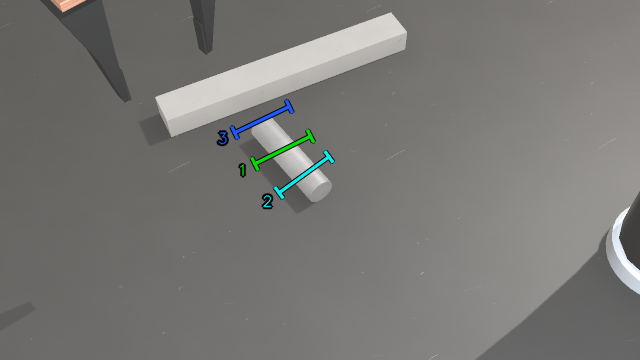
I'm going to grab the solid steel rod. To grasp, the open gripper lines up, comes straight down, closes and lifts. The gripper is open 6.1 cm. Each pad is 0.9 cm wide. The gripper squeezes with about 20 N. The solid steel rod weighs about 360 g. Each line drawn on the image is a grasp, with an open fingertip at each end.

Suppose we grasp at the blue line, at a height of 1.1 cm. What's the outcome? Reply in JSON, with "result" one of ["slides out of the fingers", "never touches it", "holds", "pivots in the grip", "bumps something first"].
{"result": "never touches it"}
